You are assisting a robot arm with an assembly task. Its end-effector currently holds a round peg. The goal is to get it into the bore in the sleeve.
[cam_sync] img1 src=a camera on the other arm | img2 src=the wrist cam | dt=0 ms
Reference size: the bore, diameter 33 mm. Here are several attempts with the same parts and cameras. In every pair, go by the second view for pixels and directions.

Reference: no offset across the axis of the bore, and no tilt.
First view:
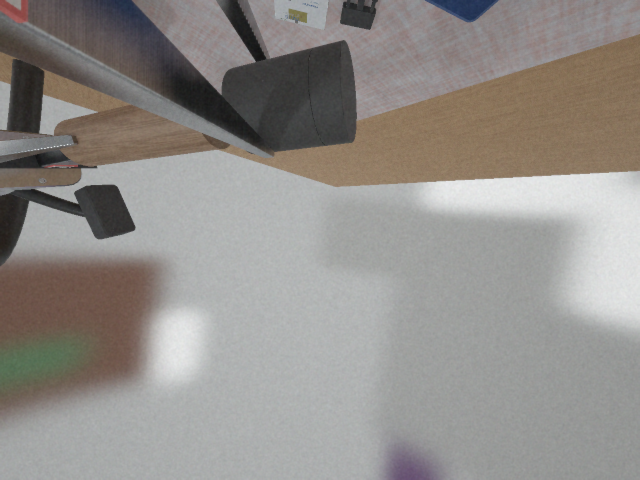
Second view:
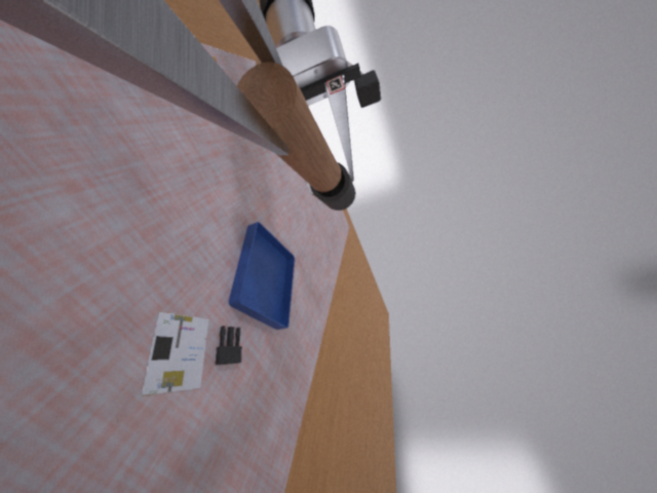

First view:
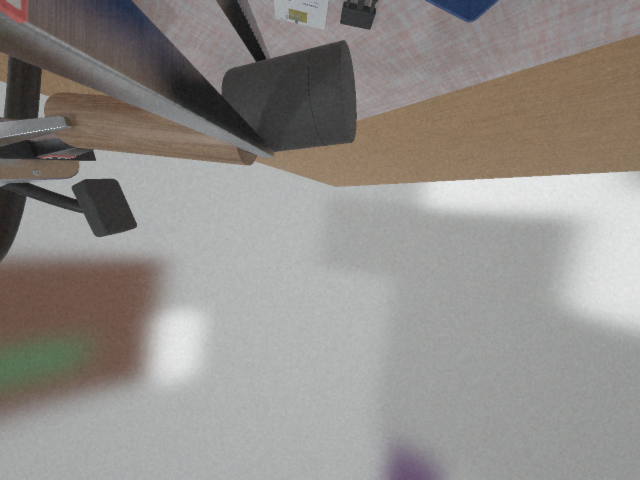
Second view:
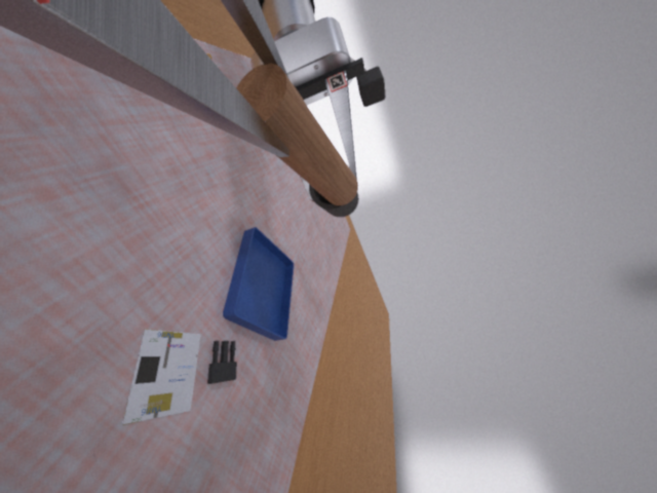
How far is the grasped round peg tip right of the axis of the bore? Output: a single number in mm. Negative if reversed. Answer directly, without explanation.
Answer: +11.1
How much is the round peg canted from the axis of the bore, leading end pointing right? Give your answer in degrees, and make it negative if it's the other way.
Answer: +10
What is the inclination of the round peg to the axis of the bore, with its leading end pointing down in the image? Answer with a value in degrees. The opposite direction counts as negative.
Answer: +8
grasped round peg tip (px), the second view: (341, 188)

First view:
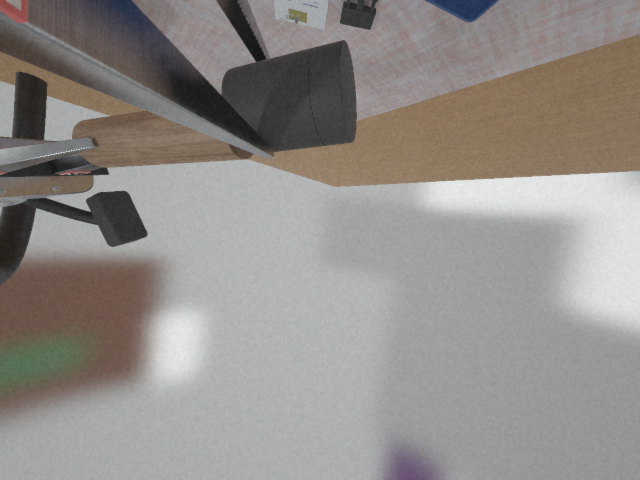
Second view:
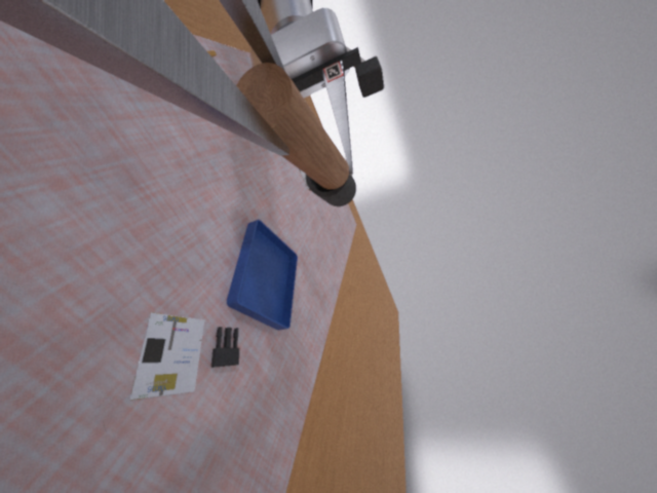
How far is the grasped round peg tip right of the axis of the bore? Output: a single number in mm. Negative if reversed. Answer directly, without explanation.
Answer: +7.5
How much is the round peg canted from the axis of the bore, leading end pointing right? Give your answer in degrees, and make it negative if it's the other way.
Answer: +3
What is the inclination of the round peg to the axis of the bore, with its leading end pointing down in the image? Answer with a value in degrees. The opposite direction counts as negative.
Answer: -1
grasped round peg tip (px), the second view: (332, 171)

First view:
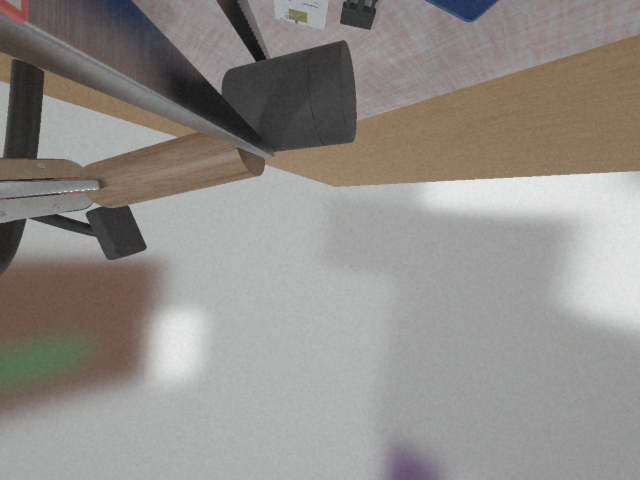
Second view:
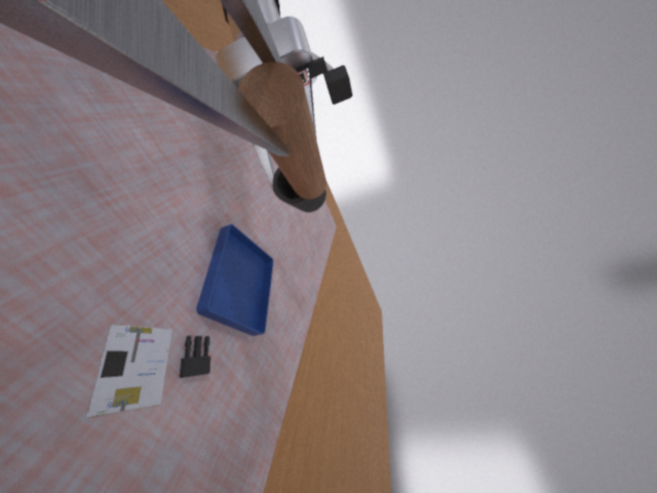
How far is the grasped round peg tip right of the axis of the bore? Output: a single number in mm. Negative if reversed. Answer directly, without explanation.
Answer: +17.5
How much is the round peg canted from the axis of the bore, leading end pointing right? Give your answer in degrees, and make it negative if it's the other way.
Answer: -7
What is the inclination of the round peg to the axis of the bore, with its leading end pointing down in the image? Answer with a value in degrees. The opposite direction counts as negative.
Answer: +4
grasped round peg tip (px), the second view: (309, 182)

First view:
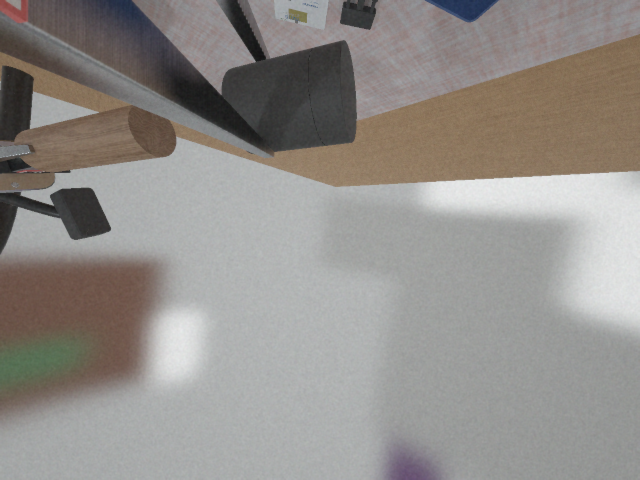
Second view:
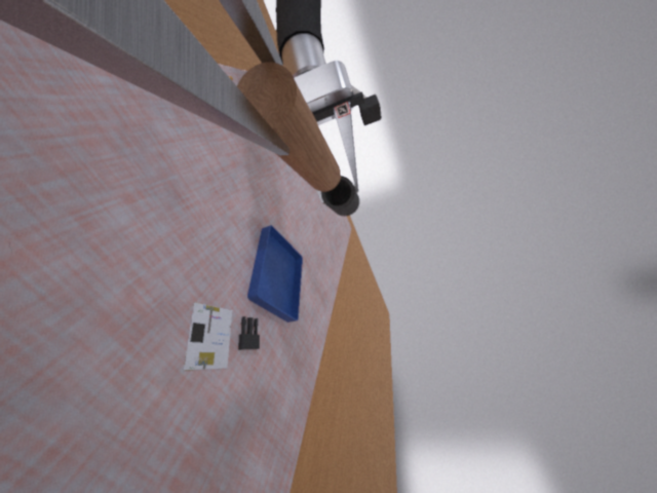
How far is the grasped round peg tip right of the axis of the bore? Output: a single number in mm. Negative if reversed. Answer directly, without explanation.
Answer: +0.2
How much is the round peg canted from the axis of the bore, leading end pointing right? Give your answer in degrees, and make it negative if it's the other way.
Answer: 0
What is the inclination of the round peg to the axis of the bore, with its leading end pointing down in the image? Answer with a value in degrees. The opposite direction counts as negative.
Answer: 0
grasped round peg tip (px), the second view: (324, 174)

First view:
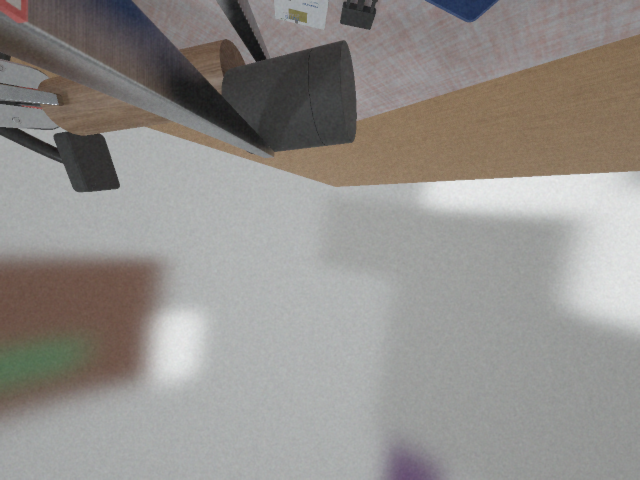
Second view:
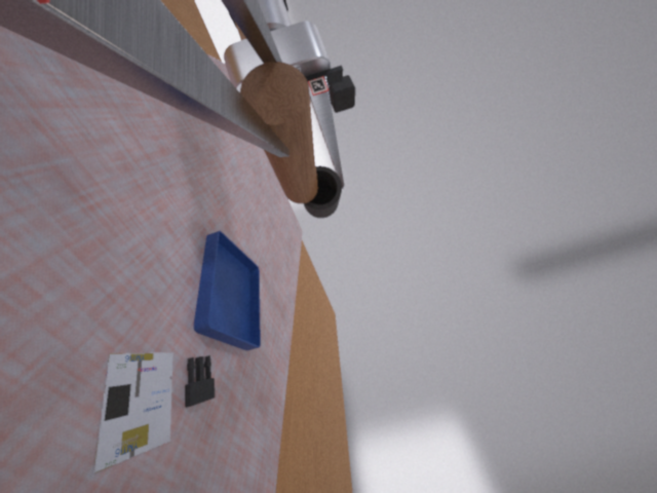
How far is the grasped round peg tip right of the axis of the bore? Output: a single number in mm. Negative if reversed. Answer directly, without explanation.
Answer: -17.9
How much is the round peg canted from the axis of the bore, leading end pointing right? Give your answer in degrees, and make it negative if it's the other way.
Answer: -1
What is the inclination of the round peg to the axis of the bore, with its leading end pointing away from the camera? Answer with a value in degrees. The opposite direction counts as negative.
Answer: -6
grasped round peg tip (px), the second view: (300, 187)
